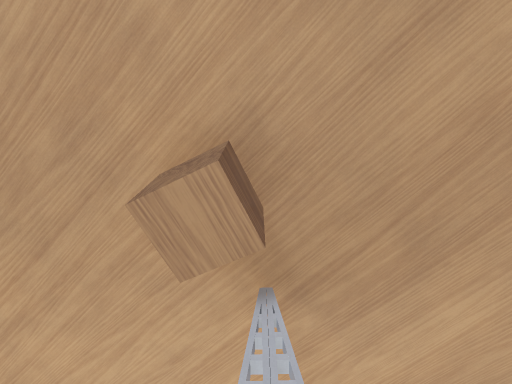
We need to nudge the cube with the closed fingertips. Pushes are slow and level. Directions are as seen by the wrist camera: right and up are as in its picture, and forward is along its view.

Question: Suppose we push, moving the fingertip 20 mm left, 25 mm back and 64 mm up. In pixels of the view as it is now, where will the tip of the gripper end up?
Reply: [230, 185]

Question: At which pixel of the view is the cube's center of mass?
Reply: [206, 206]

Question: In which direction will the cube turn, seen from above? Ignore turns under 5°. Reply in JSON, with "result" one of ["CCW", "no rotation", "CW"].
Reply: {"result": "CCW"}
